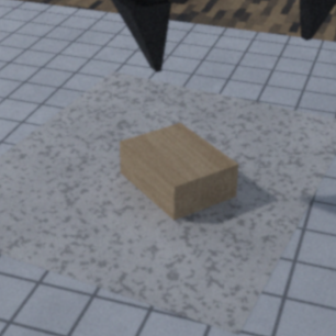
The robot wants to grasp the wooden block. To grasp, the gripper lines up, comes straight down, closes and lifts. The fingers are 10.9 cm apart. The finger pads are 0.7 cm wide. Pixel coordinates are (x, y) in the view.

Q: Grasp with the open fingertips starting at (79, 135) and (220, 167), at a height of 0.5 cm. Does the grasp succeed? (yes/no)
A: no
